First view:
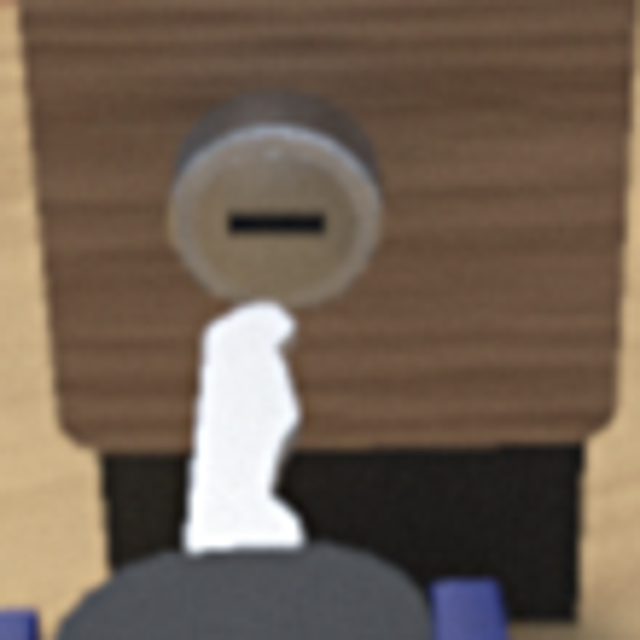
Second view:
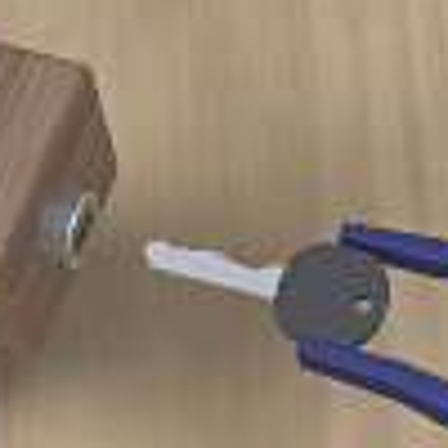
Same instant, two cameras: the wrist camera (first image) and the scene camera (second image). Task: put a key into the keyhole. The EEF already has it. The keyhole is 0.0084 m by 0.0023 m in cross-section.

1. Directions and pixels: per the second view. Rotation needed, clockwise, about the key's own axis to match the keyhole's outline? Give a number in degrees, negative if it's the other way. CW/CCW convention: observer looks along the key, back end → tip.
2
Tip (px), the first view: (261, 316)
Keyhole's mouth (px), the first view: (275, 224)
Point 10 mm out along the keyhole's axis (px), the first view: (272, 284)
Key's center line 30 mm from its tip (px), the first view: (248, 547)
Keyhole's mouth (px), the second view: (83, 230)
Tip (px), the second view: (146, 249)
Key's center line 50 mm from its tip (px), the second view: (358, 304)
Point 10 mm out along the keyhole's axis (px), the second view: (124, 241)
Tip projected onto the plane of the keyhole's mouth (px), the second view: (82, 232)
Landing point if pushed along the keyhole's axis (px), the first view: (266, 220)
